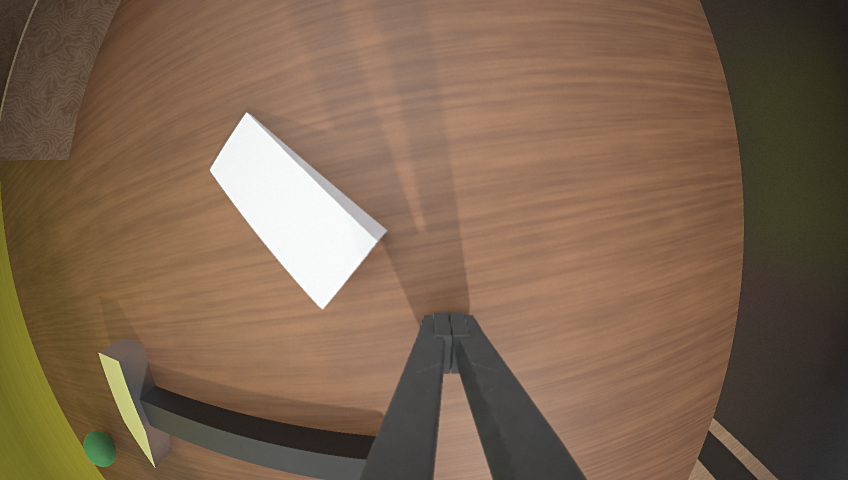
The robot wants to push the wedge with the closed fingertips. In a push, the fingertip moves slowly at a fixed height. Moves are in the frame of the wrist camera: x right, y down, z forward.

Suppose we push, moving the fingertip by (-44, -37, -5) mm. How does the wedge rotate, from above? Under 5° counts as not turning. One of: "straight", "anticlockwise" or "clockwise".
straight

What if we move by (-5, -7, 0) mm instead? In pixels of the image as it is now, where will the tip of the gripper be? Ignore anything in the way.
(437, 316)
